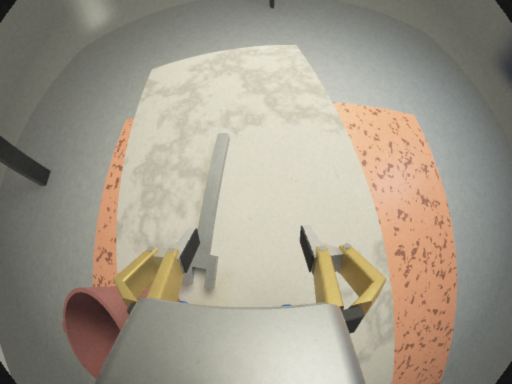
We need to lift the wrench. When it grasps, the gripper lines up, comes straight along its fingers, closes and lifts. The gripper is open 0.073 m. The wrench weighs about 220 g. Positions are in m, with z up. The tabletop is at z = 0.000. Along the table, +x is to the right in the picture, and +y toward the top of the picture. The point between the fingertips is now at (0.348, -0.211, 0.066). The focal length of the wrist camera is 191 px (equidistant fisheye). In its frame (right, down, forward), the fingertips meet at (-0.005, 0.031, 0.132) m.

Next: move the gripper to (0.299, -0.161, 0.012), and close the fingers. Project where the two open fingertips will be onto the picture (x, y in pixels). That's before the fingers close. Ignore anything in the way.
(177, 195) and (241, 193)

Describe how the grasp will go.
It's held firmly, and lifts cleanly.

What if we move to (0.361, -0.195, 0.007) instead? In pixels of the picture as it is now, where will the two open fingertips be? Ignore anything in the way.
(230, 227) and (301, 225)

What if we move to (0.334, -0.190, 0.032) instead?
(197, 217) and (276, 215)

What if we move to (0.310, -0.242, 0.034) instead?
(170, 270) and (249, 274)

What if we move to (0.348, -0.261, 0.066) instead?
(197, 302) and (301, 303)
